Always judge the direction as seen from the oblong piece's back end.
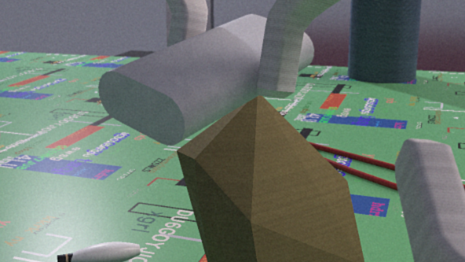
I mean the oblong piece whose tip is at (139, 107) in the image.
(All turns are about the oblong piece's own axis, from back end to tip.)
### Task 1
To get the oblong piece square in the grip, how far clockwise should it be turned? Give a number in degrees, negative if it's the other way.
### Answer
14
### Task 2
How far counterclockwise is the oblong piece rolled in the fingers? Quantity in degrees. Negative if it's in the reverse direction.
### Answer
14
